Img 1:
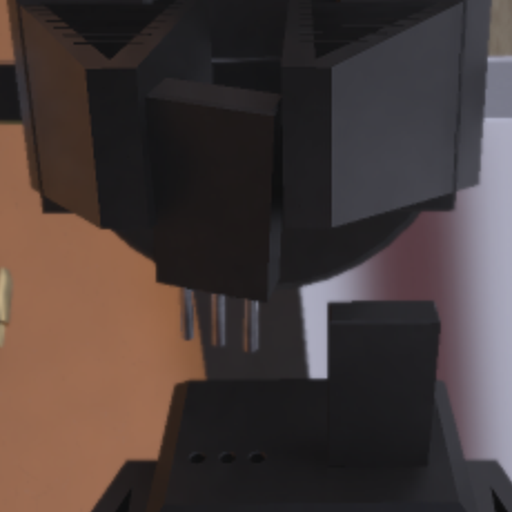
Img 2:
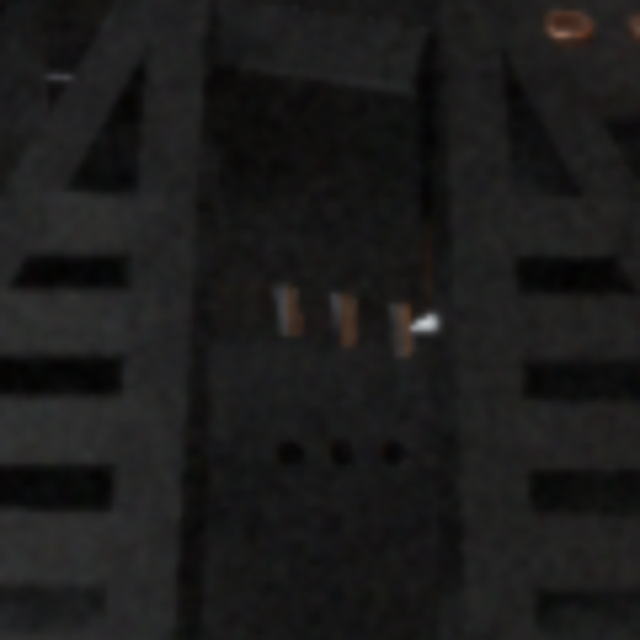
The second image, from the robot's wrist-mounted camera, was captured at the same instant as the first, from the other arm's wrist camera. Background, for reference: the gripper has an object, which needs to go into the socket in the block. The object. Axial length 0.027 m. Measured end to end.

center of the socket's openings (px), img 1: (227, 457)
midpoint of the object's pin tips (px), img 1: (218, 342)
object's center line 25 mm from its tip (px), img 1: (217, 120)
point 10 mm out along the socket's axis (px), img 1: (222, 387)
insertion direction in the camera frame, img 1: [0.00, 0.85, 0.53]
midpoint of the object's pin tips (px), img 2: (345, 337)
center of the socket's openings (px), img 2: (343, 451)
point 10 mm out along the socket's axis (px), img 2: (344, 381)
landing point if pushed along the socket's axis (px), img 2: (343, 452)
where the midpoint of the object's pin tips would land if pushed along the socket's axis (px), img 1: (227, 456)
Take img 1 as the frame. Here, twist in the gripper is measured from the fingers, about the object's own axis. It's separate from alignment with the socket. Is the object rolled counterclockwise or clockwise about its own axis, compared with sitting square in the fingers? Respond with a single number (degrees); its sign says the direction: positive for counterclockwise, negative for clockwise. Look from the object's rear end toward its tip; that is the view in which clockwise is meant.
-13.4
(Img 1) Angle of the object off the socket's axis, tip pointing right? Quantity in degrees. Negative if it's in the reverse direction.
-3.1
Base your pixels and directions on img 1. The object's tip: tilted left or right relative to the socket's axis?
left
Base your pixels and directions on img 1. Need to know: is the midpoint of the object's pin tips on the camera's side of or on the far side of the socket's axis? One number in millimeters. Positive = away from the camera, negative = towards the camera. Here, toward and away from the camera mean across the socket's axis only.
0.1
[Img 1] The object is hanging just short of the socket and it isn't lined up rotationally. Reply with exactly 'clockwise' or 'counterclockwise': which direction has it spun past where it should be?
clockwise
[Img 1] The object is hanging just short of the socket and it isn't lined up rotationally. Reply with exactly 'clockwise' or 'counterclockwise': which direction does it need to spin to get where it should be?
counterclockwise
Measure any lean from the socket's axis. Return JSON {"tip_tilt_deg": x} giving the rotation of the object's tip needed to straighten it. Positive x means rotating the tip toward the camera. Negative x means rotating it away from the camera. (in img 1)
{"tip_tilt_deg": 5.5}
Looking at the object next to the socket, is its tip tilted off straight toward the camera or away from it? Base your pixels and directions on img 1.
Its tip is tilted off away from the camera.
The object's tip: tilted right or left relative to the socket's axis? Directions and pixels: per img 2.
right
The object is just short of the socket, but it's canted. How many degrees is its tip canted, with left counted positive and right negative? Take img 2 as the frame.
-3.9°
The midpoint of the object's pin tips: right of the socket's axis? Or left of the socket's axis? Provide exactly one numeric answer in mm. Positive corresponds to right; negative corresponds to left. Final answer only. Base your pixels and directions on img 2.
0.0
